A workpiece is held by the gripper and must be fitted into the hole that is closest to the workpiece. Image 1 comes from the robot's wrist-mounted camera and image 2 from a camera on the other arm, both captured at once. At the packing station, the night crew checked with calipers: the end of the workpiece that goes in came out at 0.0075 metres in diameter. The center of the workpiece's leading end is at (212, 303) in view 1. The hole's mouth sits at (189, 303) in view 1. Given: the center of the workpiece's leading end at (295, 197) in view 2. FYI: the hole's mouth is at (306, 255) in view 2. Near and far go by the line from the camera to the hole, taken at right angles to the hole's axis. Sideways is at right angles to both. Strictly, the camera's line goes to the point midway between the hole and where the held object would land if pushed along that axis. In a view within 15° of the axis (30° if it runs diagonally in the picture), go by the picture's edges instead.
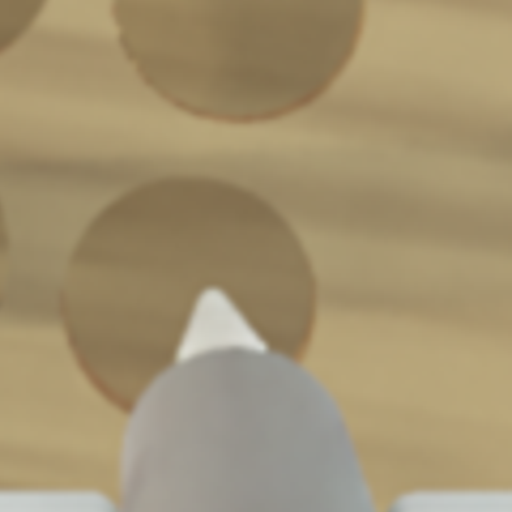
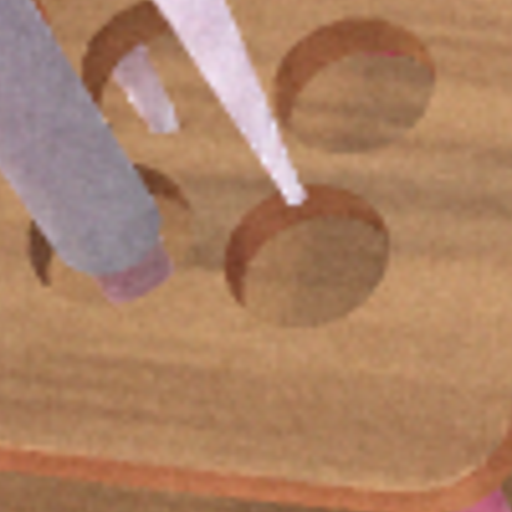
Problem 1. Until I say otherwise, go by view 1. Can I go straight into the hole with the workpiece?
Yes. It's lined up and straight, so guide it straight in.
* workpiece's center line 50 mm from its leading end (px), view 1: (234, 445)
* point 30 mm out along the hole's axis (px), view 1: (195, 377)
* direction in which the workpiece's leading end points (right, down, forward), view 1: [0.00, -0.03, 1.00]
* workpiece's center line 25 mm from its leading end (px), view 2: (205, 27)
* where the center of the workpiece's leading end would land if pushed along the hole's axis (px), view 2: (321, 245)
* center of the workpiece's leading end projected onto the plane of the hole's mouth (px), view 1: (210, 286)

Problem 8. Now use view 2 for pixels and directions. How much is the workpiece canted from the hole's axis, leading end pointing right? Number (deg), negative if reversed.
0
